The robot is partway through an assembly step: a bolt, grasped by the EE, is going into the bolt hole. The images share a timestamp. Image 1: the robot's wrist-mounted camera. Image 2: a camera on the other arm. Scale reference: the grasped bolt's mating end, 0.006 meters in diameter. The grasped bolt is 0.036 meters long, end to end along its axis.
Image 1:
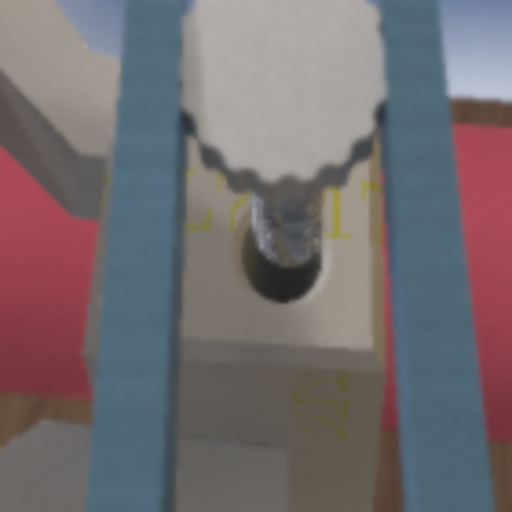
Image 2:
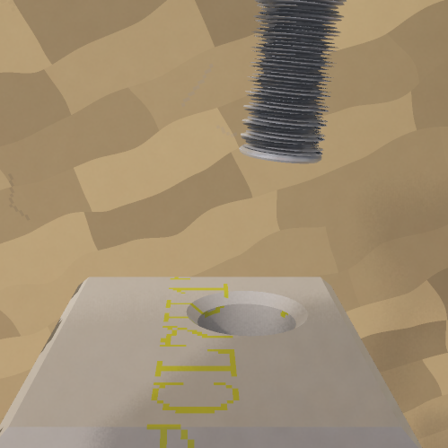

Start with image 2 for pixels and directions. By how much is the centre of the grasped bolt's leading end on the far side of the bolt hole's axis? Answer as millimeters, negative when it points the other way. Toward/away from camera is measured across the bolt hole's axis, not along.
0.9
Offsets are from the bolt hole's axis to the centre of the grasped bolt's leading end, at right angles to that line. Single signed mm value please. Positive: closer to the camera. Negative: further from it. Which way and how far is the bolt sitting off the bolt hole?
-0.9
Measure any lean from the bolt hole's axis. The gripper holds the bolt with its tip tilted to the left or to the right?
The tip is tilted to the left.
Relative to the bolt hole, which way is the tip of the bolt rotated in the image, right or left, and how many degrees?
Left, 5.4 degrees
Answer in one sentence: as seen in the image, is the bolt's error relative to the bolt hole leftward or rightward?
Its error is rightward.
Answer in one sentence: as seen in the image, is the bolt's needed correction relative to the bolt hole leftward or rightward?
Its needed correction is leftward.
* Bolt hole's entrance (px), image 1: [281, 250]
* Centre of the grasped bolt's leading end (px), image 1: [288, 225]
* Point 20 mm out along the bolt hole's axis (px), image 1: [279, 150]
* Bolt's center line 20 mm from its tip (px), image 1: [285, 142]
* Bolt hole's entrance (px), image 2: [246, 311]
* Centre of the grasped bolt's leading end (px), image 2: [280, 156]
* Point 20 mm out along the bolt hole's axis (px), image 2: [253, 23]
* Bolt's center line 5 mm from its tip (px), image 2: [289, 82]
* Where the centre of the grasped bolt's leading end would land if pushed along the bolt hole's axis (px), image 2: [274, 307]
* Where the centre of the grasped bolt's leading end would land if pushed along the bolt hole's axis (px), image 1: [289, 279]
